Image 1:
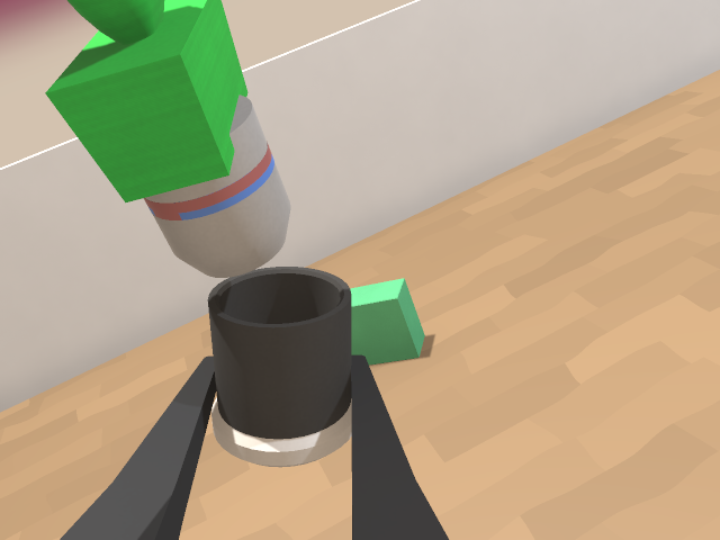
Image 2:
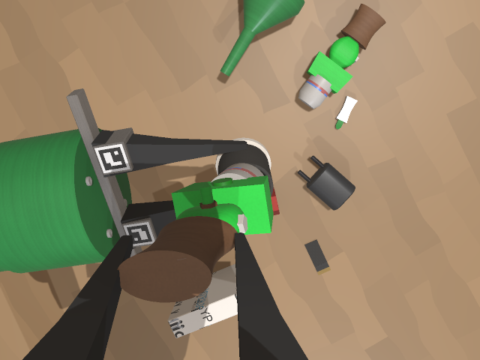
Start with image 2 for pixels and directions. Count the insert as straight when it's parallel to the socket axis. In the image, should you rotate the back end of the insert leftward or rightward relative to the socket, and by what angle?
Rightward, 15°
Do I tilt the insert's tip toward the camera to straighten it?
Yes.
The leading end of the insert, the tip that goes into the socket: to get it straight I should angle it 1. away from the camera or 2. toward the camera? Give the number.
2
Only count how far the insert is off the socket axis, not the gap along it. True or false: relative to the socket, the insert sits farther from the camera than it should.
False
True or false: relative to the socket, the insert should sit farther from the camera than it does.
True
